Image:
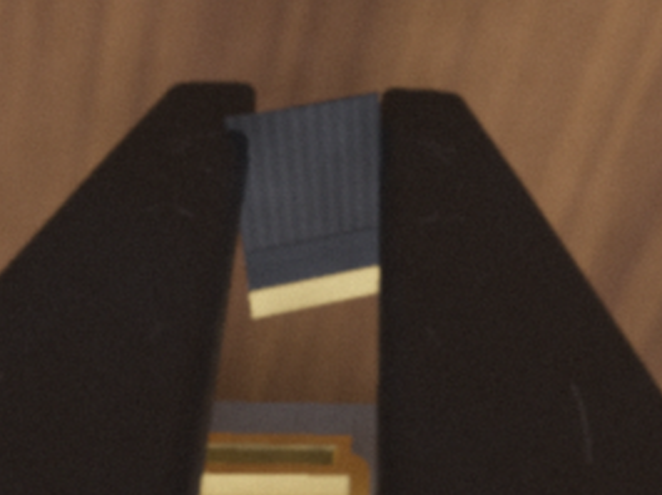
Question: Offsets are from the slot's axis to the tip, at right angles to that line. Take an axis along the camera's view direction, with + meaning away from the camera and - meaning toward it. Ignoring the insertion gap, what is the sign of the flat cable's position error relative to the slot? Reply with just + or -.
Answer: +
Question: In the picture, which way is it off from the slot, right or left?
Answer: right
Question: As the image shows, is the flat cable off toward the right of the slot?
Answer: Yes
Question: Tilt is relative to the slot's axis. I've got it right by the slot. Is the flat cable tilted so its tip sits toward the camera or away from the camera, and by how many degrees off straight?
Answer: Tip away from the camera, 13°
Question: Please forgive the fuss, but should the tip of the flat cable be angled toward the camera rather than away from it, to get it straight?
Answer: Yes
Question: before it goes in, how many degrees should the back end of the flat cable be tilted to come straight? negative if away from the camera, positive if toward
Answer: -13°
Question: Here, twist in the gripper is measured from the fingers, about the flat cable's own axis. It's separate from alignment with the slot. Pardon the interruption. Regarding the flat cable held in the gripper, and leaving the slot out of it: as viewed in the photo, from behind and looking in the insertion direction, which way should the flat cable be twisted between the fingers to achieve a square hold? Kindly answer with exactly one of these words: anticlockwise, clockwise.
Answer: clockwise
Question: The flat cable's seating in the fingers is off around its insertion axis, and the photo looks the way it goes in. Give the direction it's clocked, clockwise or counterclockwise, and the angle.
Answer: counterclockwise, 14°
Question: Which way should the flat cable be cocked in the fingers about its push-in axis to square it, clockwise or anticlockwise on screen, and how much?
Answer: clockwise, 14°
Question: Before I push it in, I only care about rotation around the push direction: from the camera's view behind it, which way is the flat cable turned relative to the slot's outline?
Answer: Counterclockwise
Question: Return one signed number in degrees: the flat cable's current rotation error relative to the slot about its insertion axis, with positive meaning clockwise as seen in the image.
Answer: -14
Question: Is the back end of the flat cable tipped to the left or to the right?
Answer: left
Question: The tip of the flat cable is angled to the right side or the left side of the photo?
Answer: It is angled to the right side.
